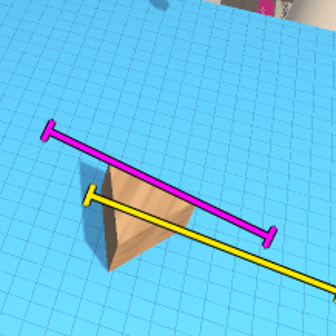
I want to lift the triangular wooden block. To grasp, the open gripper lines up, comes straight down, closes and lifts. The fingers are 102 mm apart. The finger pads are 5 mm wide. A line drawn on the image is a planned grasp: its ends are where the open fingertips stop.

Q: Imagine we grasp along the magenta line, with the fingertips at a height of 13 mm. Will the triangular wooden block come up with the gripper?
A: No.
